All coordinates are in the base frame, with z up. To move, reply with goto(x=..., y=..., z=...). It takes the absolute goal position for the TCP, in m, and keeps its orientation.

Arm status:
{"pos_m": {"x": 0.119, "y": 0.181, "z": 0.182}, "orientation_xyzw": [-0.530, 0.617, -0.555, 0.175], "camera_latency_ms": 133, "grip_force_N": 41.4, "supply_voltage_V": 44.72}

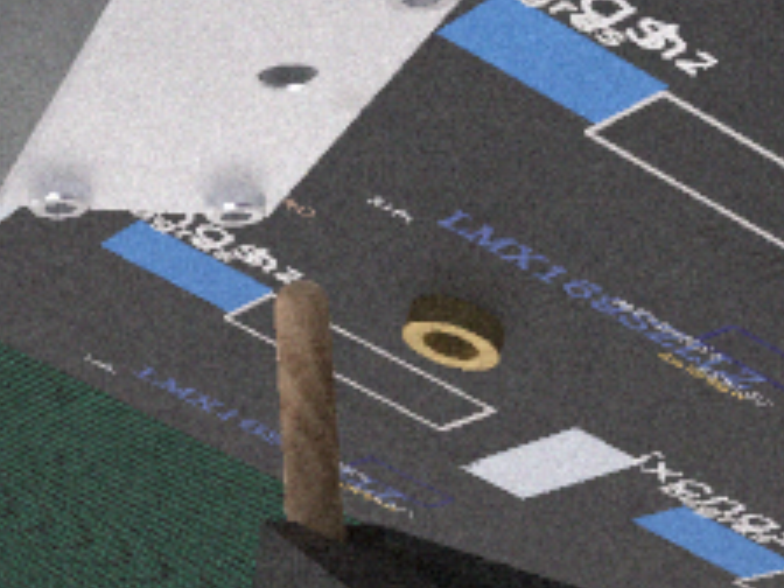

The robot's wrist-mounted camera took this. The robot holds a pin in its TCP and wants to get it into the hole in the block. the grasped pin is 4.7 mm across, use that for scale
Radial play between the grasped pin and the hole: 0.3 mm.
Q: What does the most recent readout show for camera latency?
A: 133 ms
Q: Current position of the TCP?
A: {"x": 0.119, "y": 0.181, "z": 0.182}
